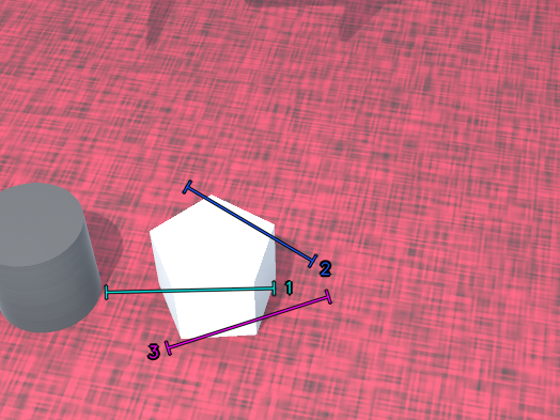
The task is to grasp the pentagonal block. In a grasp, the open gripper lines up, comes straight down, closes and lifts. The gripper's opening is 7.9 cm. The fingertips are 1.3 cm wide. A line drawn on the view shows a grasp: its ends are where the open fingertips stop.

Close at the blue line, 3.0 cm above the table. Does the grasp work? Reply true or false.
true
